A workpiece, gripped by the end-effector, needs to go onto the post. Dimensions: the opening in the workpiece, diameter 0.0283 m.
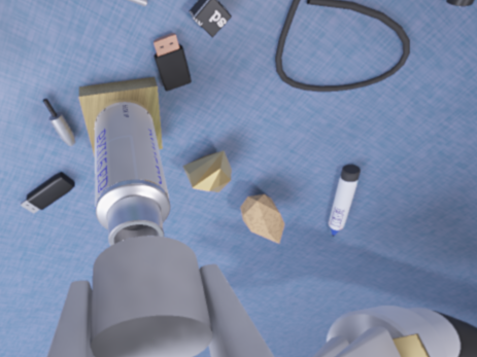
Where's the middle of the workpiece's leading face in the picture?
x=145, y=268
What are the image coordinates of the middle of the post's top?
x=136, y=239
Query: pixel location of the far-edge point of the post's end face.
x=138, y=255
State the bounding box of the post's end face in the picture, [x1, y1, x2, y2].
[109, 221, 163, 255]
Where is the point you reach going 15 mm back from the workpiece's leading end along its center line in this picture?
x=149, y=311
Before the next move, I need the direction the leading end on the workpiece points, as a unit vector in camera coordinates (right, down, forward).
[-0.10, -0.71, 0.69]
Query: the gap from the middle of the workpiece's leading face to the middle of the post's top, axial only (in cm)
4.71 cm
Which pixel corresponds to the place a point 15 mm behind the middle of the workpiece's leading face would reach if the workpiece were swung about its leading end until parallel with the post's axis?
x=151, y=311
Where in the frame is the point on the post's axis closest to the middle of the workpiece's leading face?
x=147, y=330
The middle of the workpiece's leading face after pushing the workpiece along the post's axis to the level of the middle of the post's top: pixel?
x=133, y=171
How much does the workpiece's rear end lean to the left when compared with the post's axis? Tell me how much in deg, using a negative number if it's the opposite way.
2
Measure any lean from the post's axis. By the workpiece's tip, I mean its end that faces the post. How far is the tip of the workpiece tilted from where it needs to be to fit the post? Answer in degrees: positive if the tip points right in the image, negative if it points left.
+2°
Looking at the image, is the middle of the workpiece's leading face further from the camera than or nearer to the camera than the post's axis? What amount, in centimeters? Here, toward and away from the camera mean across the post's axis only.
nearer, 4.42 cm
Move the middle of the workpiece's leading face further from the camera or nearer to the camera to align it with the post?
further
